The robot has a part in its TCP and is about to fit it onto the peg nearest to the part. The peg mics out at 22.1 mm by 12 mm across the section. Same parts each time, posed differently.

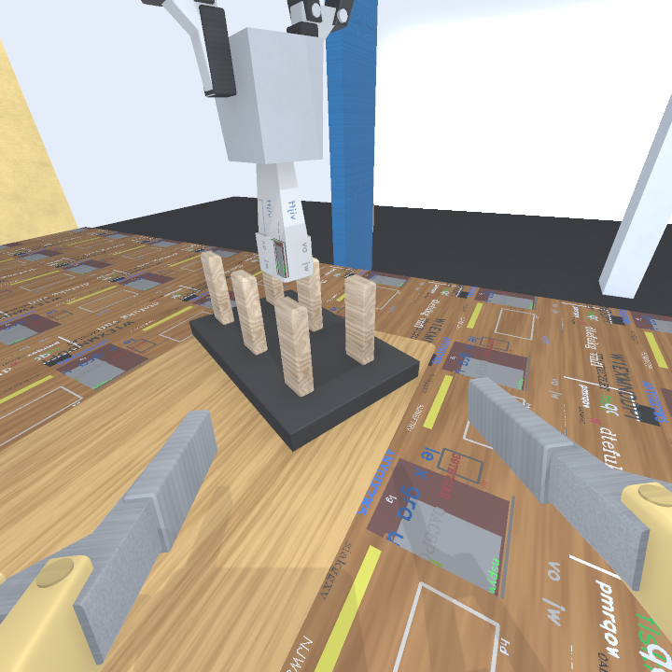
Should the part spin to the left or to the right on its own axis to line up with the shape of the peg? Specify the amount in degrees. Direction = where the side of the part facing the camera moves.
0 degrees

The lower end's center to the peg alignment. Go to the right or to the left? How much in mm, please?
0.0 mm

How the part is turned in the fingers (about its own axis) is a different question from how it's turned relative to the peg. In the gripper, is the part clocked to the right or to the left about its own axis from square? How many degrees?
0 degrees
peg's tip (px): (289, 302)
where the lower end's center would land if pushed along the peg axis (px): (289, 302)

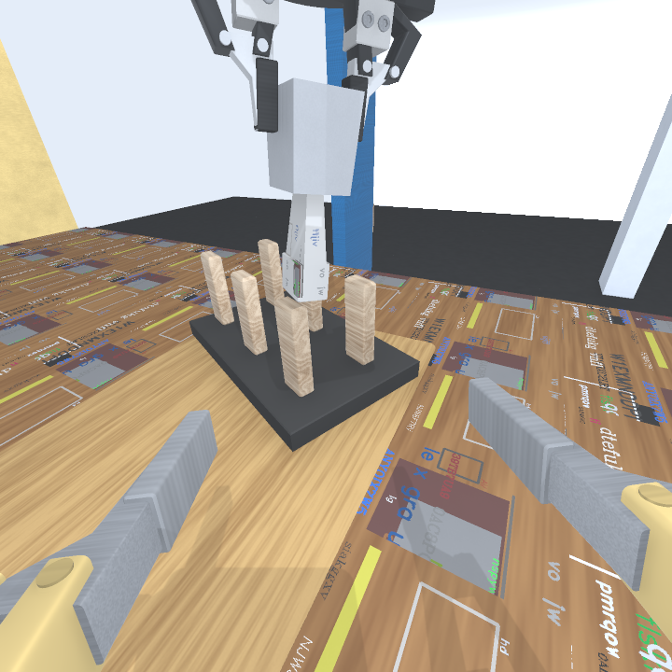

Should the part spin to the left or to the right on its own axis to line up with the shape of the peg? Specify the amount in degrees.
right, 12 degrees

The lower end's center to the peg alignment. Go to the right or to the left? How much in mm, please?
left, 9.2 mm

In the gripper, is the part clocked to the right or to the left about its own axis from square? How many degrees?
right, 6 degrees
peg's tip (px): (289, 302)
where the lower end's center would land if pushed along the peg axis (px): (304, 299)

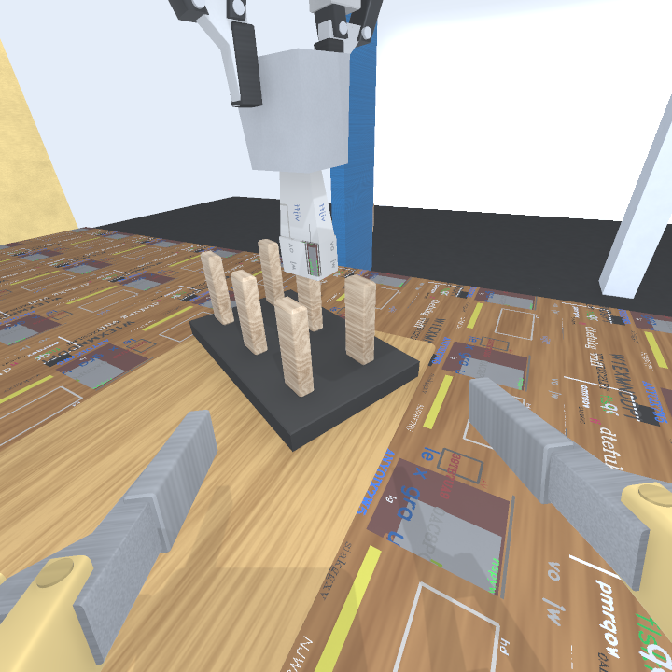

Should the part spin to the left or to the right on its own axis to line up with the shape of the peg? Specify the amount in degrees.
left, 14 degrees

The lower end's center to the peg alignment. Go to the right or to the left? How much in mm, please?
left, 14.5 mm

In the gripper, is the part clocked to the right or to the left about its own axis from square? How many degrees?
right, 14 degrees
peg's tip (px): (289, 302)
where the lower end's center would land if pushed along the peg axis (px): (312, 294)

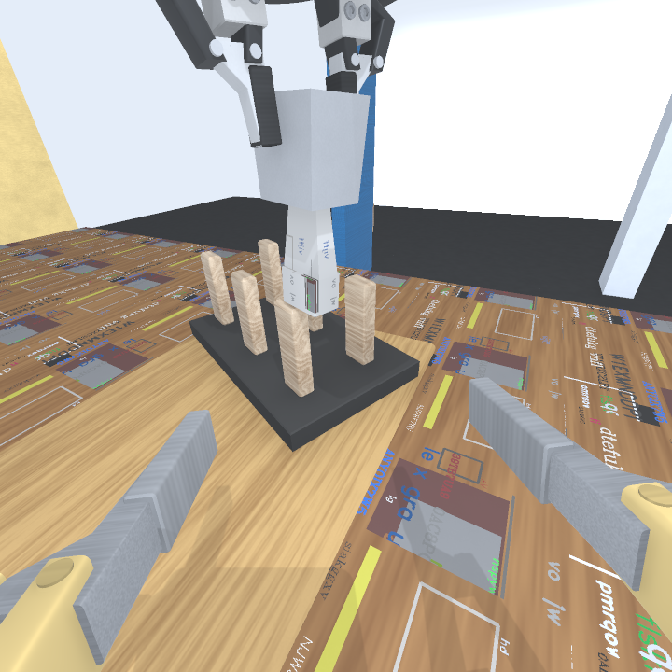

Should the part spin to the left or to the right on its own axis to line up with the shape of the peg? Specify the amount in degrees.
left, 6 degrees

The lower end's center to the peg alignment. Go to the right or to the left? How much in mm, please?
left, 12.3 mm

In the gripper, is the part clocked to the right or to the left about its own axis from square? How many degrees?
right, 6 degrees
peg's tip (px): (289, 302)
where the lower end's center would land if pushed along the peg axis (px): (310, 305)

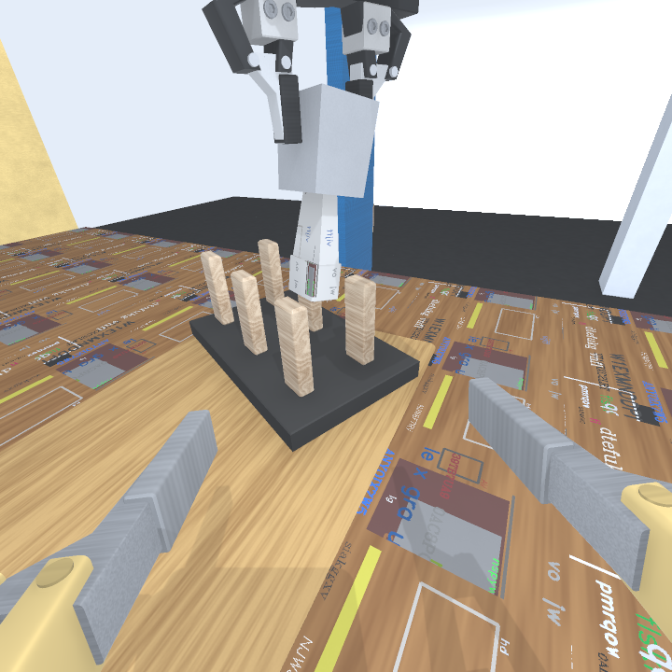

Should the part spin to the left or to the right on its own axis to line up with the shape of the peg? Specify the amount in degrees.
right, 3 degrees

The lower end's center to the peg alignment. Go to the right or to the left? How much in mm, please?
left, 14.4 mm

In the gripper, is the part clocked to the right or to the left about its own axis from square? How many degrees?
left, 1 degree
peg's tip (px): (289, 302)
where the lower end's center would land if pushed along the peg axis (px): (312, 297)

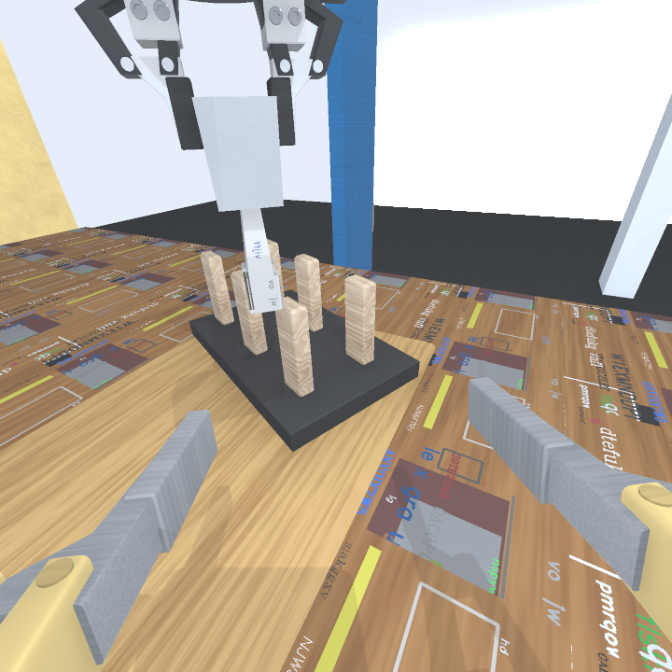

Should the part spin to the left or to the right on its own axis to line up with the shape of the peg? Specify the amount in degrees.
right, 21 degrees

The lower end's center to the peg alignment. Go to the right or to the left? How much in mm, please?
right, 15.4 mm

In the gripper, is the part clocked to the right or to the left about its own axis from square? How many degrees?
0 degrees
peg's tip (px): (289, 302)
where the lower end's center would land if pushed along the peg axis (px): (264, 302)
